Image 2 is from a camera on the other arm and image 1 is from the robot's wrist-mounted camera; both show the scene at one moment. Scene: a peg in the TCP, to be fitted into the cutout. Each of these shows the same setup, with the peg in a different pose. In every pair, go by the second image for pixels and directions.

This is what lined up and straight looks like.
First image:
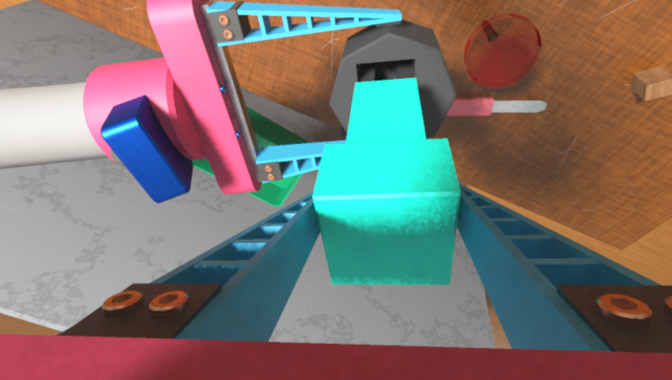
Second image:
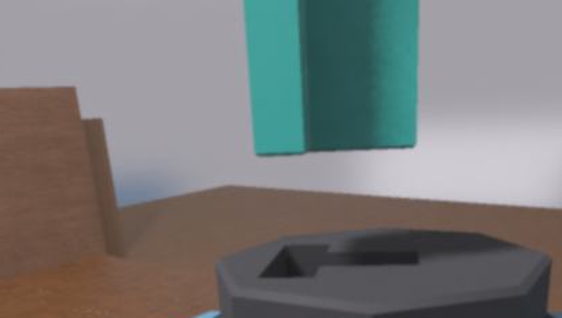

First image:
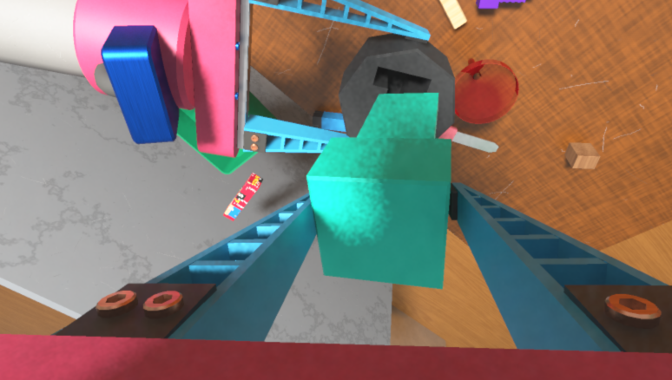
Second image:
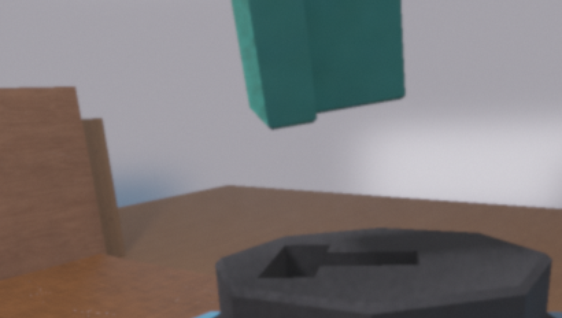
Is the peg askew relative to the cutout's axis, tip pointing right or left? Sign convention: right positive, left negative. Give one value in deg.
4.6
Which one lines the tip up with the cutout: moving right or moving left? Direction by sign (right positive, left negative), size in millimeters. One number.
2.7
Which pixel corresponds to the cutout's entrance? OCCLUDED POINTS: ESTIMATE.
[344, 258]
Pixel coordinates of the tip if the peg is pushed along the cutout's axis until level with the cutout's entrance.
[333, 254]

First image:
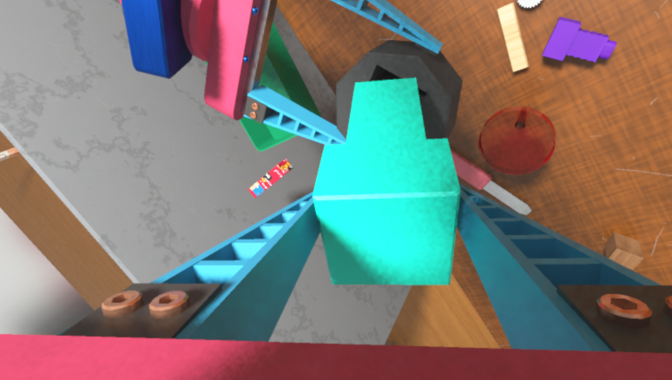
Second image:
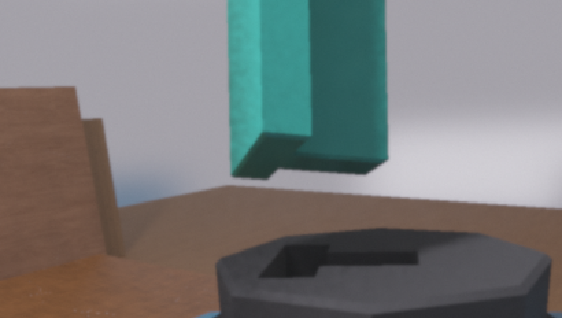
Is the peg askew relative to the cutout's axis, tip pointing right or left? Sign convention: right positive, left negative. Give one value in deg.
-0.6
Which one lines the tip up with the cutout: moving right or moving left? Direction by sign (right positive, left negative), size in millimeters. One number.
6.6
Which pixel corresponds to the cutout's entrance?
[344, 258]
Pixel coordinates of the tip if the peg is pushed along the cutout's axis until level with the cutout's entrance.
[317, 256]

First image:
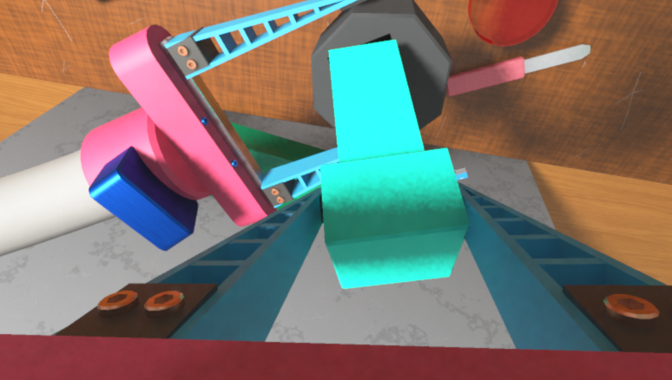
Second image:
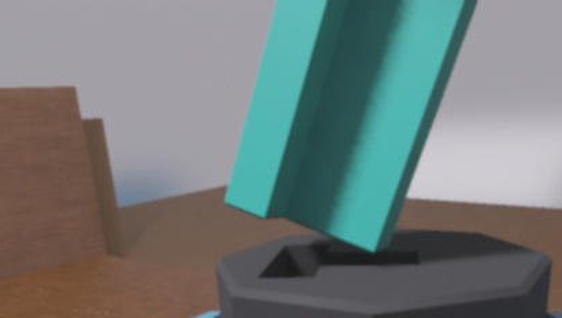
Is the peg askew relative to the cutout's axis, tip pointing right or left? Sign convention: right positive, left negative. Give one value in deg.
-20.0
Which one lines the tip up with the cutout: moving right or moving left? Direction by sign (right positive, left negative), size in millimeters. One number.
6.3
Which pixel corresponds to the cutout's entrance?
[344, 258]
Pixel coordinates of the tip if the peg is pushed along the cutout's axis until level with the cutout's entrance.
[318, 259]

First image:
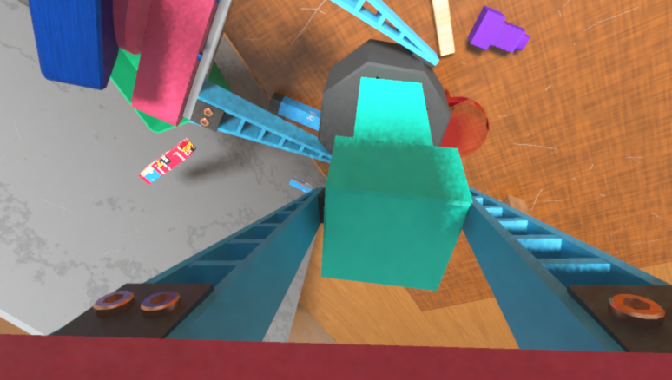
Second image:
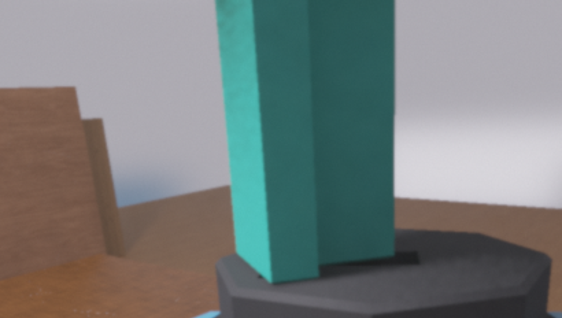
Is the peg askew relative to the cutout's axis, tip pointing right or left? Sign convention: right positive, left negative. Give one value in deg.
0.0
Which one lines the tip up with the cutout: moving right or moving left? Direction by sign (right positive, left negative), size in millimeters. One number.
5.9
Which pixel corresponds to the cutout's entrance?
[344, 258]
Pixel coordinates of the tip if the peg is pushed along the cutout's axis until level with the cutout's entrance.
[319, 261]
